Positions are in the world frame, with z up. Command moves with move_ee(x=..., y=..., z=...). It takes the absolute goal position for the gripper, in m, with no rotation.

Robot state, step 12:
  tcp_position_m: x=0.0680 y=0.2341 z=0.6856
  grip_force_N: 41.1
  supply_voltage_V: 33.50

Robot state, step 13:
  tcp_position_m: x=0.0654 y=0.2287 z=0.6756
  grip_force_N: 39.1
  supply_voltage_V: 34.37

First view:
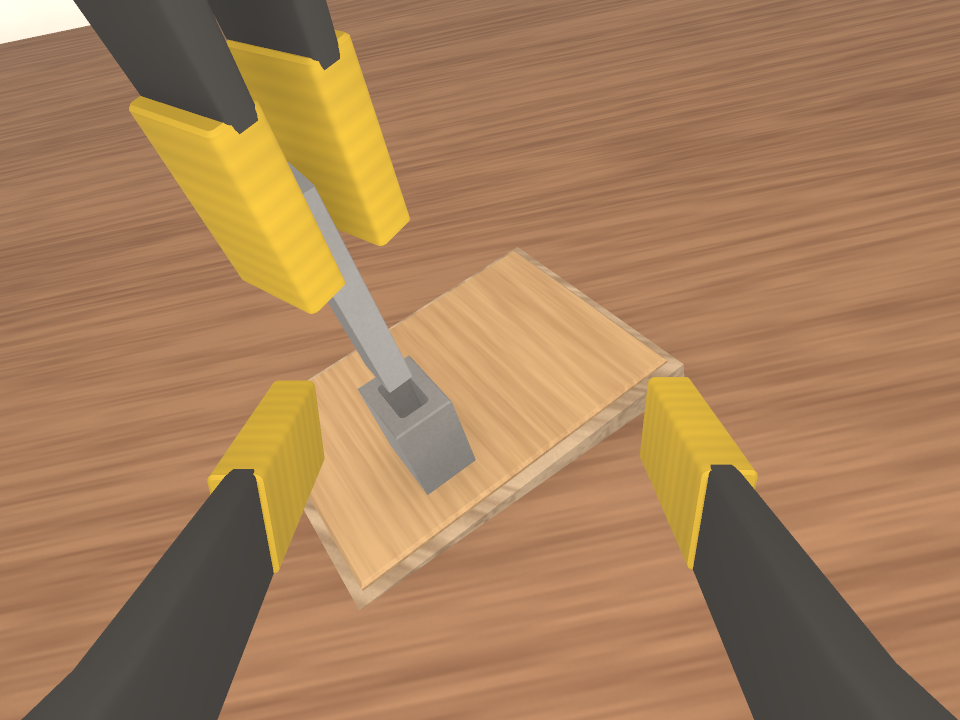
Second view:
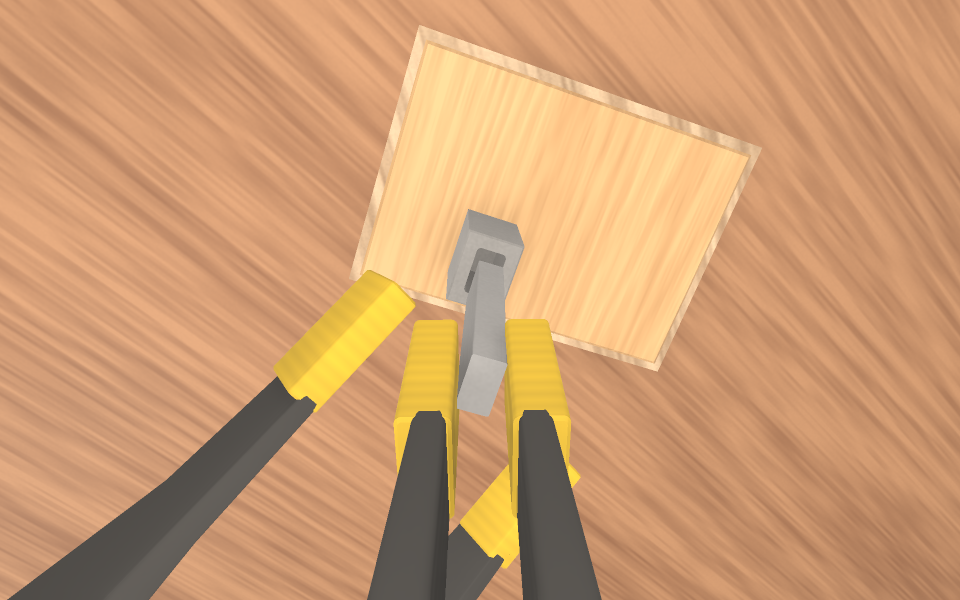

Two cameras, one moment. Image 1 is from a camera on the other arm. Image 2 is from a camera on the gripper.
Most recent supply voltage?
34.37 V
